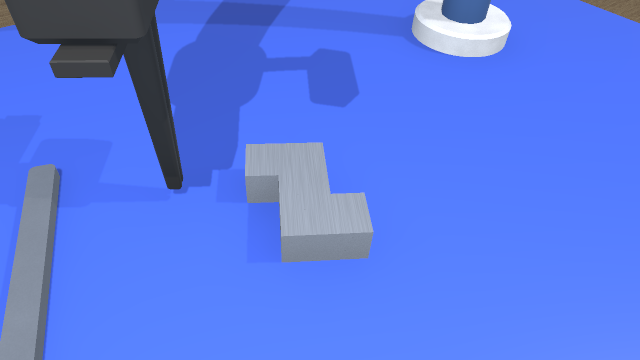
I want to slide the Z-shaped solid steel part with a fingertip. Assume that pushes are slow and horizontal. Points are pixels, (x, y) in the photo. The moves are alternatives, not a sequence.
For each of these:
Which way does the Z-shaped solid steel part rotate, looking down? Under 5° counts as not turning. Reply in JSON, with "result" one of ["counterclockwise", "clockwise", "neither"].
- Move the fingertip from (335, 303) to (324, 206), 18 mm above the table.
{"result": "counterclockwise"}
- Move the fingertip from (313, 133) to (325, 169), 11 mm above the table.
{"result": "clockwise"}
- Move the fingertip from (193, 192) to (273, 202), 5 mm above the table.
{"result": "neither"}
